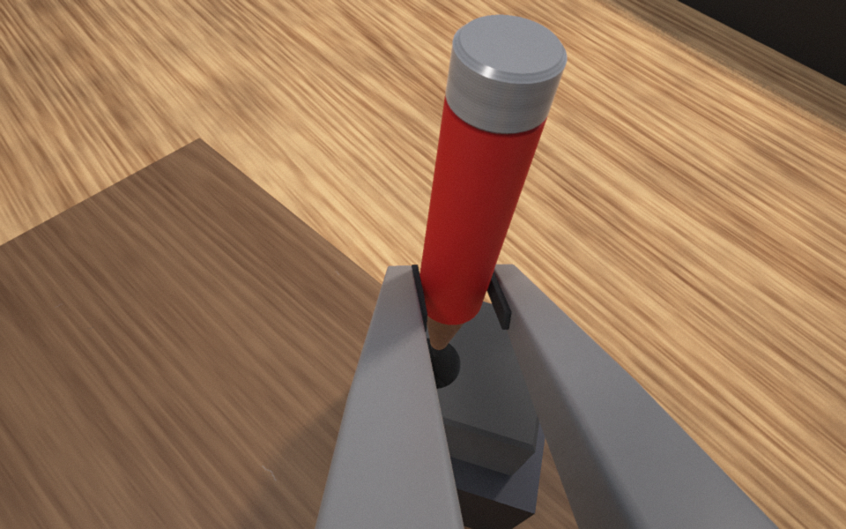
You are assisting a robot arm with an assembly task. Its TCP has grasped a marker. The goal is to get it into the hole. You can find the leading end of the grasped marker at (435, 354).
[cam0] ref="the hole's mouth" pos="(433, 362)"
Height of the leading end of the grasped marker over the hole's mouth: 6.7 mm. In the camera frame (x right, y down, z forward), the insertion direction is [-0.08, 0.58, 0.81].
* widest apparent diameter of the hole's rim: 55 px
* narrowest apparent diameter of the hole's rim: 50 px
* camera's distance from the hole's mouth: 17.5 cm
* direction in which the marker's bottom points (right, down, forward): [-0.08, 0.58, 0.81]
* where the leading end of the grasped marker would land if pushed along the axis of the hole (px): (433, 363)
